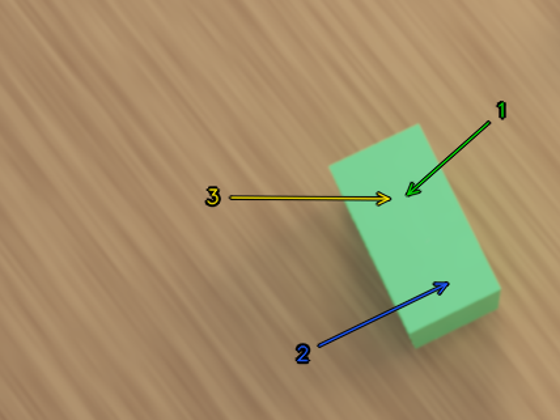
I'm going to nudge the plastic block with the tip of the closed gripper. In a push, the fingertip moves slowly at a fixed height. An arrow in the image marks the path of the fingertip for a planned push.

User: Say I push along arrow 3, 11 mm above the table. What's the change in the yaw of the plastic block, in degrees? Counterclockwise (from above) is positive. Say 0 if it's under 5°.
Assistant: -36
